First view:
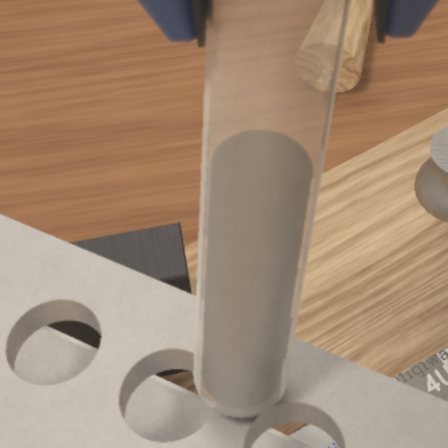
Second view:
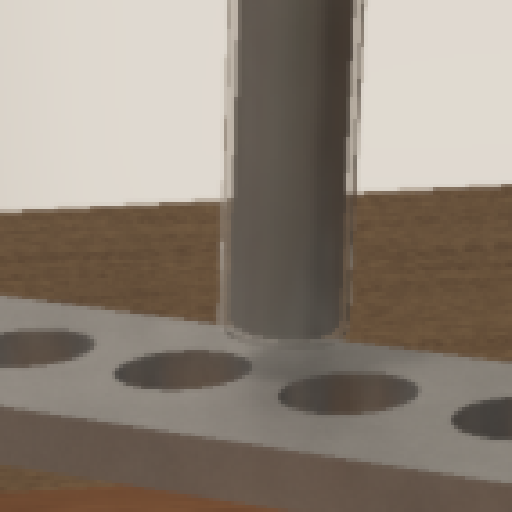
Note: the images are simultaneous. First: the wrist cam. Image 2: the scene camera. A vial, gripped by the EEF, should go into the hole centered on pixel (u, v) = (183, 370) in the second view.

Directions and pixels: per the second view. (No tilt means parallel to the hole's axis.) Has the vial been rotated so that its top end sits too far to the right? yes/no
yes
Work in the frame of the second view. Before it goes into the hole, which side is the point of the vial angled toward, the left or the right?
It's angled toward the left.
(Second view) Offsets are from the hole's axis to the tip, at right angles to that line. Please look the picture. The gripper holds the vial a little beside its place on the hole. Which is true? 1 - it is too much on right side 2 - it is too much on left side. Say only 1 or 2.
1
